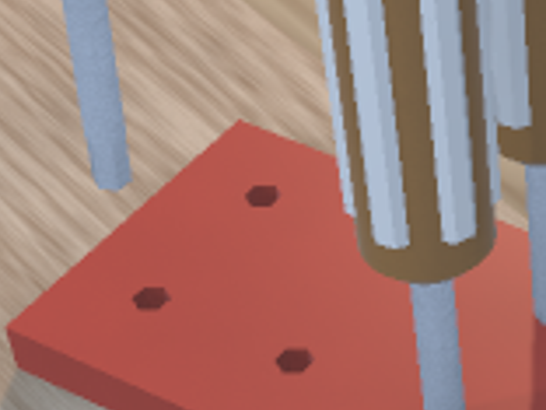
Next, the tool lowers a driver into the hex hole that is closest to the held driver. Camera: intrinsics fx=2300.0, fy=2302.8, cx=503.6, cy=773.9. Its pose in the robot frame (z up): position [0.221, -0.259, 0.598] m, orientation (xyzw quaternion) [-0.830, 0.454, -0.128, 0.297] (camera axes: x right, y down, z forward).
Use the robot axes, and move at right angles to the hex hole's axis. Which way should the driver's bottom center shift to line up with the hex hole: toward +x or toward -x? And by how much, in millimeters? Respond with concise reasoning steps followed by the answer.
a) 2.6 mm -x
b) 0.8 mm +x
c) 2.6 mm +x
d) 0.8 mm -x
Move to the right ≈ 1.9 mm, along [0.74, -0.67, 0.00]
Move further from the camera ≈ 1.8 mm, along [0.67, 0.74, 0.00]
x: 1.9 × 0.74 + 1.8 × 0.67 = 2.6 mm
Answer: c
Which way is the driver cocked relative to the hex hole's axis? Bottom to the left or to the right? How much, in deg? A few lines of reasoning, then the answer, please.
Bottom at (112, 179)
30 mm back along its center line: (88, 29)
If it were straight, that would be at (75, 21)
The difference has a component of 11.3 px to the right
At about 6.52 px/mm, that's 11.3 / 6.52 = 1.7 mm
Its back end leans asin(1.7 / 30) = 3° that way, so its bottom points to the left
Answer: Left, 3°
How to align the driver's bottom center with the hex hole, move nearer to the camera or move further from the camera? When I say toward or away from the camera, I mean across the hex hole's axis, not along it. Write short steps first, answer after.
Bottom at (112, 179), hex hole at (151, 298)
Gap along the axis ≈ 27.3 mm
Pushed straight in, it lands at (142, 307)
Its miss has a component of 6.7 px nearer to the camera
Scale that way ≈ 3.75 px/mm
Offset = 6.7 / 3.75 = 1.8 mm
Answer: Further
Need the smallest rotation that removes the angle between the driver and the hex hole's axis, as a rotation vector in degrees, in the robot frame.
[-6, 1, 0]
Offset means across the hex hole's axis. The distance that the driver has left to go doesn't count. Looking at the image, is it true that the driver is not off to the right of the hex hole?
Yes
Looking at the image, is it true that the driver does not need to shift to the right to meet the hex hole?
No
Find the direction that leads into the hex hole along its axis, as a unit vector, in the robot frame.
[0.00, 0.00, -1.00]
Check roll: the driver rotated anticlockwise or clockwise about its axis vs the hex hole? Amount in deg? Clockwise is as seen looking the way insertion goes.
Unclear from this view: somewhere between 22° clockwise and 11° anticlockwise. I'd look again from closer, or from another side.
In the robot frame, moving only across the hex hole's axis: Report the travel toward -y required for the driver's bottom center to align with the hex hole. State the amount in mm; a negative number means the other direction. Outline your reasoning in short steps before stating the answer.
Move to the right ≈ 1.9 mm, along [0.74, -0.67, 0.00]
Move further from the camera ≈ 1.8 mm, along [0.67, 0.74, 0.00]
y: 1.9 × -0.67 + 1.8 × 0.74 = 0.1 mm
Answer: -0.1
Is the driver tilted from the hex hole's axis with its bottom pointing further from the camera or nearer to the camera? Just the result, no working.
Further
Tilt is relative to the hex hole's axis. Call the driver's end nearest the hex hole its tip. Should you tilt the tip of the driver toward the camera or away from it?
toward
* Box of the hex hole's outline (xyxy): [132, 286, 170, 310]
